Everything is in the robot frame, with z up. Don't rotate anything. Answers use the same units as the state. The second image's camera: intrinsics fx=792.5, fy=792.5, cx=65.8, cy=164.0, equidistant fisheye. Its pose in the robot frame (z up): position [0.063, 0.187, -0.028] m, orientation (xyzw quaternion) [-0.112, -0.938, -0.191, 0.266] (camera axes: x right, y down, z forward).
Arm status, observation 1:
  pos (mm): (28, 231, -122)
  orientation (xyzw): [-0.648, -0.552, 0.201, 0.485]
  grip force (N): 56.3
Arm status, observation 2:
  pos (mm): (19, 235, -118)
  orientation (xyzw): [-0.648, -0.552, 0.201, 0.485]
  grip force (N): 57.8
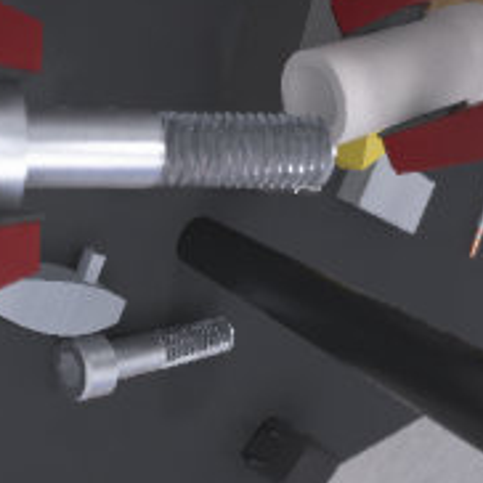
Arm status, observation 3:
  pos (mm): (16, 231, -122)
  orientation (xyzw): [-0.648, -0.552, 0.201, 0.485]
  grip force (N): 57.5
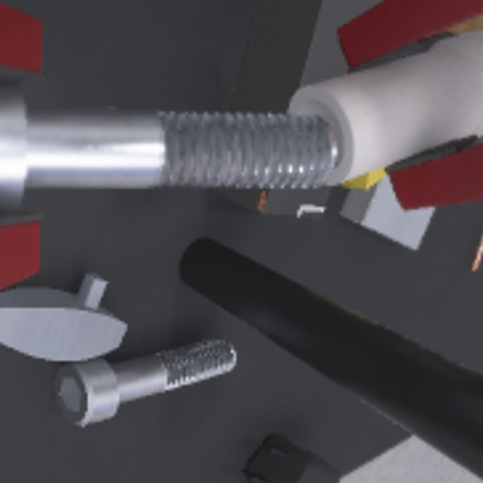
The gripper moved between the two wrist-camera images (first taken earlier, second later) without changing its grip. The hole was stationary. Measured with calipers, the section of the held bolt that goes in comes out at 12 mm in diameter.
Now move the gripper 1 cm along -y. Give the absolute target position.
(16, 221, -122)
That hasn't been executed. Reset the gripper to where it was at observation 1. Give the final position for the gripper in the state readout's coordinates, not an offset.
(28, 231, -122)
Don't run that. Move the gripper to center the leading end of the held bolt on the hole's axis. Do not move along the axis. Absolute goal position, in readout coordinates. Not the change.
(15, 231, -127)
